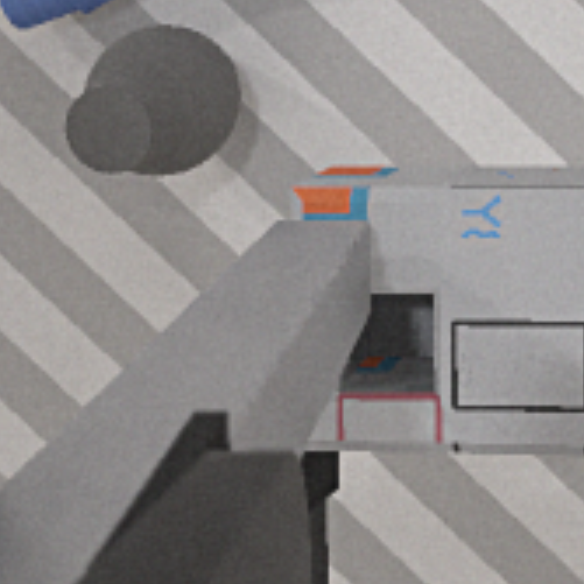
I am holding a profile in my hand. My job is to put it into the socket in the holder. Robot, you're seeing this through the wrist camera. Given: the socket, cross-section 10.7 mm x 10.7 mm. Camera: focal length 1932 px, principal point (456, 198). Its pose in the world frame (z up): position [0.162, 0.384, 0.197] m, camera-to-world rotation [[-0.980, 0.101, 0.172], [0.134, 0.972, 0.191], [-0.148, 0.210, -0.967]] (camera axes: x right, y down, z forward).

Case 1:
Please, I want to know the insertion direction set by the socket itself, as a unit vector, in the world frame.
[0.03, 0.09, -1.00]
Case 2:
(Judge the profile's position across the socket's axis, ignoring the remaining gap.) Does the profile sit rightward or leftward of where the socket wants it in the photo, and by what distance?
Leftward, 5 mm
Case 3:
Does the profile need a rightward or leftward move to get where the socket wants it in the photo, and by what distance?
Rightward, 5 mm
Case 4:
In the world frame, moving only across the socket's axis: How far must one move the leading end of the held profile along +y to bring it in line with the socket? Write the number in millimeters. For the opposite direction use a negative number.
+9
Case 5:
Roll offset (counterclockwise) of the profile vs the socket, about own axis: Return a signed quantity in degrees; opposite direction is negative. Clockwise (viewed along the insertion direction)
0.0
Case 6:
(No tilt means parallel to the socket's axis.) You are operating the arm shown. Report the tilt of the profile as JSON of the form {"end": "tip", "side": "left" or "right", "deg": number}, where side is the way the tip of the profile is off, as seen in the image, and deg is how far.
{"end": "tip", "side": "left", "deg": 5.4}
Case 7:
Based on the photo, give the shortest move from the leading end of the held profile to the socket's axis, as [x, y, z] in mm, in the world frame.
[-4.3, 9.4, 0.7]
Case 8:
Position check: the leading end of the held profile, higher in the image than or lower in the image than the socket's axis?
higher
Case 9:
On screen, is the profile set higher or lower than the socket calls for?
higher
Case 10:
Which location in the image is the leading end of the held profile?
(322, 268)
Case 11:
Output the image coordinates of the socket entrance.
(382, 345)
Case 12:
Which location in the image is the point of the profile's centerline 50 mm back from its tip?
(251, 366)
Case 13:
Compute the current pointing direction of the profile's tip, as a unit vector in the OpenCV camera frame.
[0.04, -0.12, 0.99]
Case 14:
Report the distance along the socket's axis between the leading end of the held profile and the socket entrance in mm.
Can't tell exactly when looking along the axis: about 0 to 21 mm. A side view would settle it.
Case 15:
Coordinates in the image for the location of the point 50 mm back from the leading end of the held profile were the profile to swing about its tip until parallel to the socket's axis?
(192, 367)
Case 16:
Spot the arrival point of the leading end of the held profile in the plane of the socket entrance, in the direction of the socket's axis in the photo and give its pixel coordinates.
(331, 260)
